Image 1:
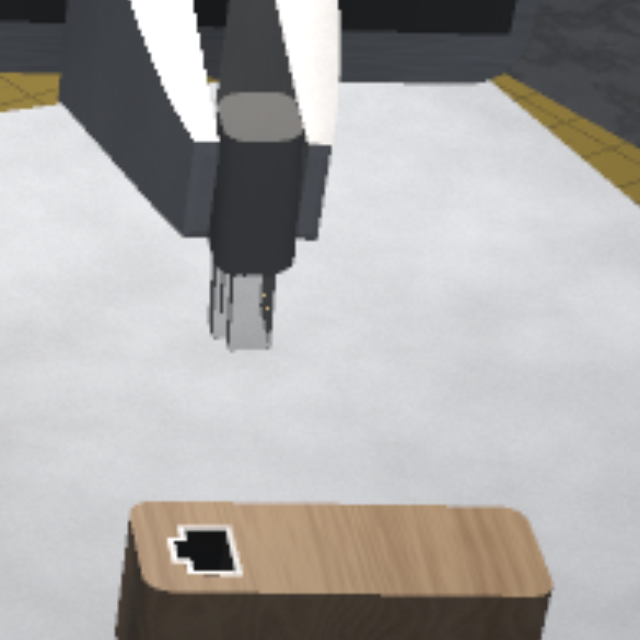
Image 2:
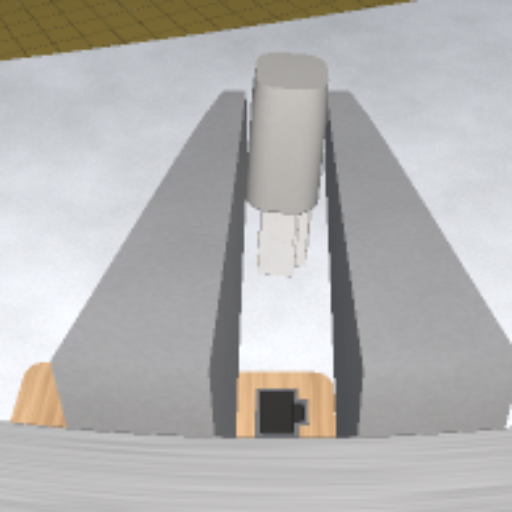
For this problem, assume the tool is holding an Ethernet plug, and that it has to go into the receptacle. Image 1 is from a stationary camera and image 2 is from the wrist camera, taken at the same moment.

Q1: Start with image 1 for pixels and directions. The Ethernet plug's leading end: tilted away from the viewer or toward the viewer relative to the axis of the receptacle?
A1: away
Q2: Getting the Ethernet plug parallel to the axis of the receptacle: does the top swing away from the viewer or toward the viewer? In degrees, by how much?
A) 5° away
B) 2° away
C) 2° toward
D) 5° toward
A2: A
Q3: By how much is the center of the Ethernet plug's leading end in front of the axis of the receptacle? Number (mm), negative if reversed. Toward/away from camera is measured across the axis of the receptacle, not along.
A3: 2.0
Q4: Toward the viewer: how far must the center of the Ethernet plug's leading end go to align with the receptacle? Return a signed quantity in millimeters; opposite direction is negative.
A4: -2.0
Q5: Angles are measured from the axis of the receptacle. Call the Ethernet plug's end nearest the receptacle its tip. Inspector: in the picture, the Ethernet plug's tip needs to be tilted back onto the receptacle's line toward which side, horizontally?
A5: Left
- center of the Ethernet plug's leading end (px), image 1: (244, 329)
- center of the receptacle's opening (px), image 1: (209, 550)
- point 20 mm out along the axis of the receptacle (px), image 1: (224, 450)
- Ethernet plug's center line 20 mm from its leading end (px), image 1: (252, 223)
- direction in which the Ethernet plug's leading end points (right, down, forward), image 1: [0.02, 0.75, 0.66]
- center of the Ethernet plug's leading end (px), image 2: (275, 257)
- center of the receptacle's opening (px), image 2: (276, 412)
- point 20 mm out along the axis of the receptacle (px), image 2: (276, 352)
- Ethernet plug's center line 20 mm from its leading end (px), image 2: (283, 167)
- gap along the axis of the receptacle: 44.3 mm
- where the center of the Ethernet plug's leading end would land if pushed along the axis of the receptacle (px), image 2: (277, 405)
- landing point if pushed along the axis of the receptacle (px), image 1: (211, 557)
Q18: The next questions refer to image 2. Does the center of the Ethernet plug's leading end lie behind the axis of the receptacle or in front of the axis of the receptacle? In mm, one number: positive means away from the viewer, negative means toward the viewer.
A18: 2.1
